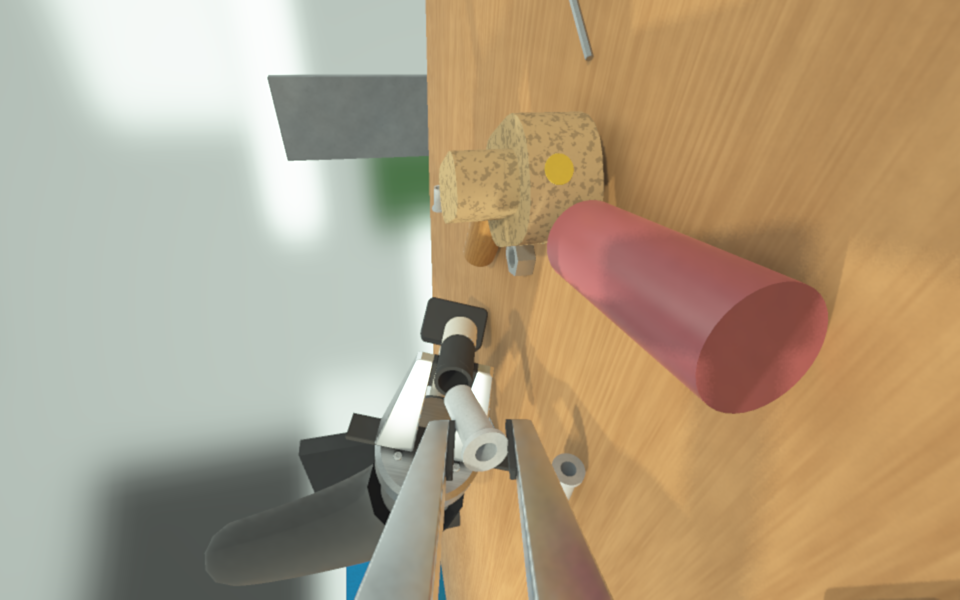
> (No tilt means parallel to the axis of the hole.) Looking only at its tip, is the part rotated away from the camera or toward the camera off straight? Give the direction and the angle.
Away from the camera, 5.5°
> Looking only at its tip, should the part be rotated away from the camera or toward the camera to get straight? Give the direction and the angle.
Toward the camera, 5.5°
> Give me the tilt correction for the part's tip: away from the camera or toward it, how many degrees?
Toward the camera, 5.5°
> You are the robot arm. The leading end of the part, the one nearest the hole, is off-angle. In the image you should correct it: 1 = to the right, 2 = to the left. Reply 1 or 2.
1
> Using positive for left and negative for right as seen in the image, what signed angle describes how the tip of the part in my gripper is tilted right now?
21.2°
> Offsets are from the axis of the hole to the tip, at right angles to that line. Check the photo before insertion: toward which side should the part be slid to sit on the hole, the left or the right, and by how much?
The left, 3.0 mm
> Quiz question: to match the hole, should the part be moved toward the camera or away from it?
Toward it
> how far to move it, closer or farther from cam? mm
closer, 0.7 mm
